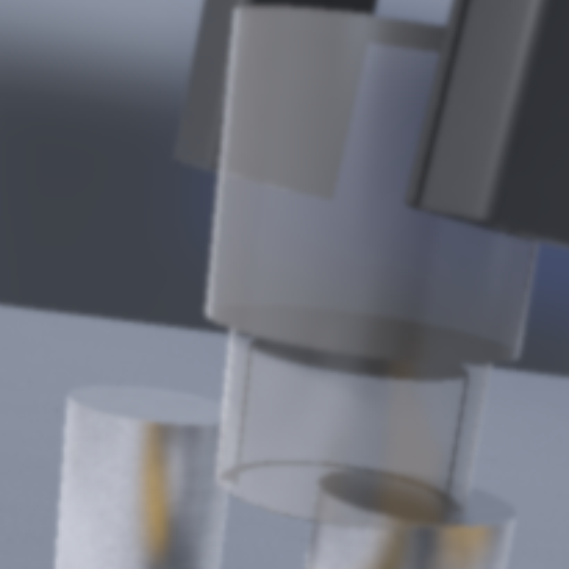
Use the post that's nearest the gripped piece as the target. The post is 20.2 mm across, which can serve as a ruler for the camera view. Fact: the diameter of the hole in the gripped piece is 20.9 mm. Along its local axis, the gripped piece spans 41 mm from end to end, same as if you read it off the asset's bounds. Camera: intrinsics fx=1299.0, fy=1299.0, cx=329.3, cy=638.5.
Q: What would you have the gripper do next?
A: Shift the gripped piece 7 mm to the right and 5 mm away from the viewer. Then guide it straight on.

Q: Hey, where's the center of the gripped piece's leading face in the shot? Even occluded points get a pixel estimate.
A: [341, 492]

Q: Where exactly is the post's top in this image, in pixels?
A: [416, 496]

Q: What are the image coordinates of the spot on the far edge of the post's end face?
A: [417, 474]

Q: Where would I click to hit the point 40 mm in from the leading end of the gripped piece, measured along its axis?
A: [402, 46]

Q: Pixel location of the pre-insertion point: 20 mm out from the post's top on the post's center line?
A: [451, 294]

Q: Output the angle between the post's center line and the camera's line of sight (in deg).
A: 77 deg

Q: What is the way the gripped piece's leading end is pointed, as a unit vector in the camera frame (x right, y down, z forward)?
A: [-0.13, 0.93, 0.36]

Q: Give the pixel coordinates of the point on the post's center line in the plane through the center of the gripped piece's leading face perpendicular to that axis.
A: [417, 493]
